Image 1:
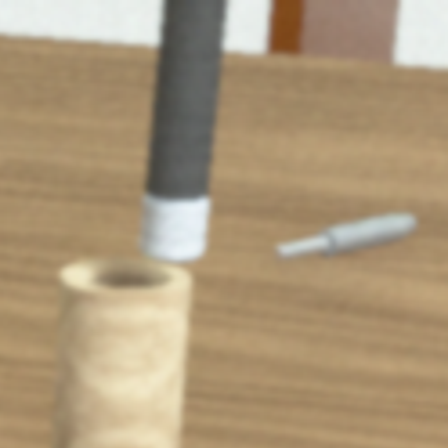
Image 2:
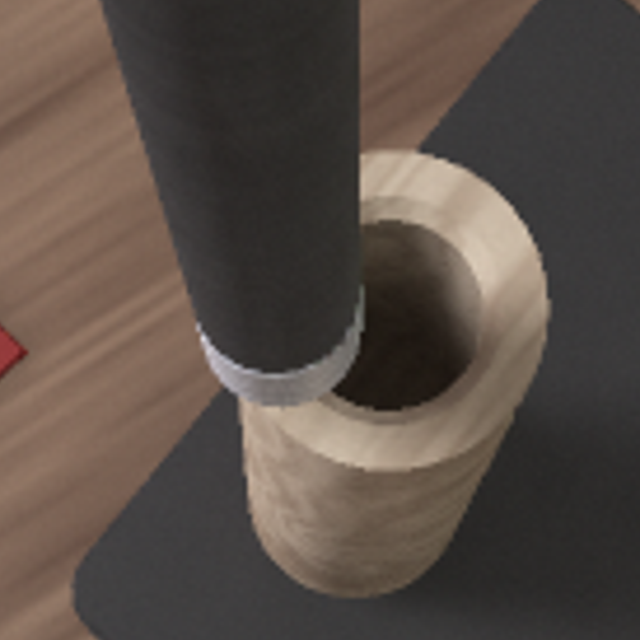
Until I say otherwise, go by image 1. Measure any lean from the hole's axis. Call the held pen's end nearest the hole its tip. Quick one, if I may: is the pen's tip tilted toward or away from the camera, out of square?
Away
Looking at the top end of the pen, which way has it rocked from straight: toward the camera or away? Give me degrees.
Toward the camera, 2°
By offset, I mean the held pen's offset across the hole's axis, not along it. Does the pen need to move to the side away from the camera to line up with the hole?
Yes
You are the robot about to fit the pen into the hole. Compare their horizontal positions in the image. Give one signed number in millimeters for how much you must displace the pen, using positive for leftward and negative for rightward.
+7.2 mm
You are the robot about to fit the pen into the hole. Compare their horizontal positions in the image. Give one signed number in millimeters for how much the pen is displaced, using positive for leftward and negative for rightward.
-7.2 mm
